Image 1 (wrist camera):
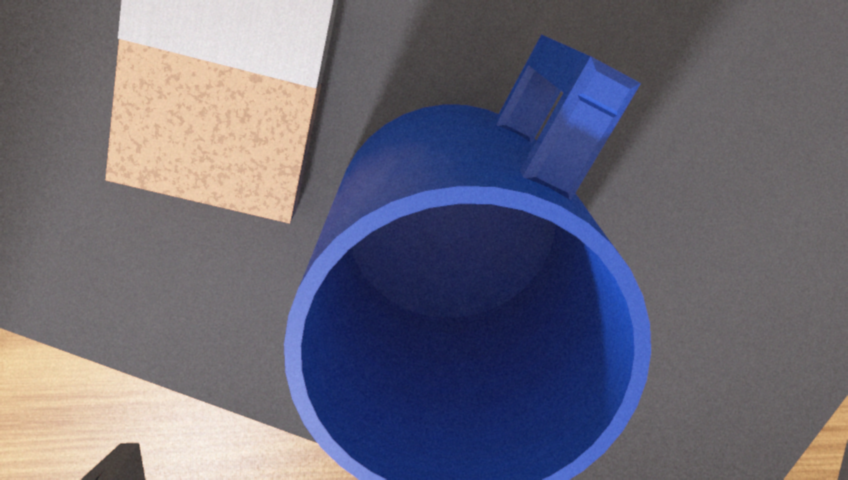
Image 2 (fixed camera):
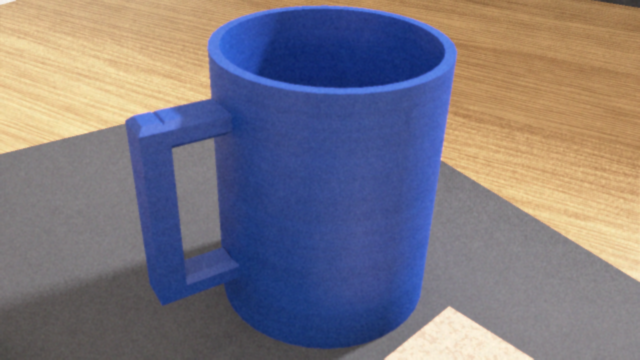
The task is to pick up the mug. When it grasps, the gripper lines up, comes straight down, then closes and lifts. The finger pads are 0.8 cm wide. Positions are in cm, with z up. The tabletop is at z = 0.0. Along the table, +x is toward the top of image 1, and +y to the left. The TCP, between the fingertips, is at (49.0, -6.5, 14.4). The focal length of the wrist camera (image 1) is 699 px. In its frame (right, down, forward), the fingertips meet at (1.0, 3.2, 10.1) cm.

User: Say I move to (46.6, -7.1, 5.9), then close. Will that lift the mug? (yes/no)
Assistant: yes

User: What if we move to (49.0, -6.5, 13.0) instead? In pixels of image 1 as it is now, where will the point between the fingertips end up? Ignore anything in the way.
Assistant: (484, 407)

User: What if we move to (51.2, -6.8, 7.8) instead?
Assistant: (480, 188)

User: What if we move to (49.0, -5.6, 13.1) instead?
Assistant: (427, 410)

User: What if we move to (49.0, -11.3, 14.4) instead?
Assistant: (823, 462)

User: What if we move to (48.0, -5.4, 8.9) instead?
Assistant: (419, 340)
